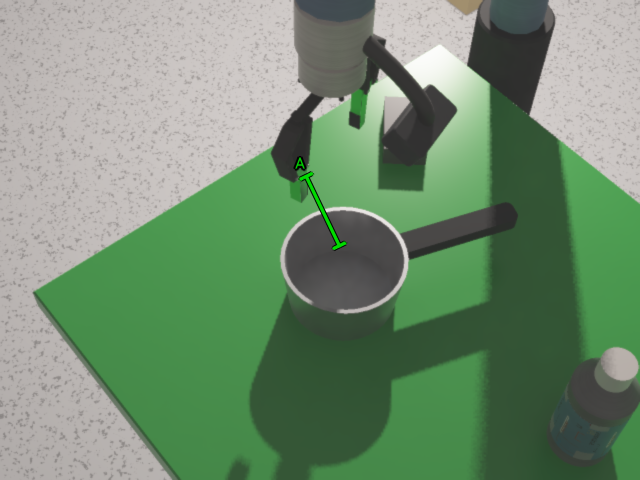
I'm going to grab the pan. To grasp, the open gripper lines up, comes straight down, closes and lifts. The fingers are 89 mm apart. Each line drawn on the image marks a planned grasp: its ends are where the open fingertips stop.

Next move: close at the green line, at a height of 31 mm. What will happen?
It's held firmly, and lifts cleanly.

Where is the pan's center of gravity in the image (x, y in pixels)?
(351, 277)
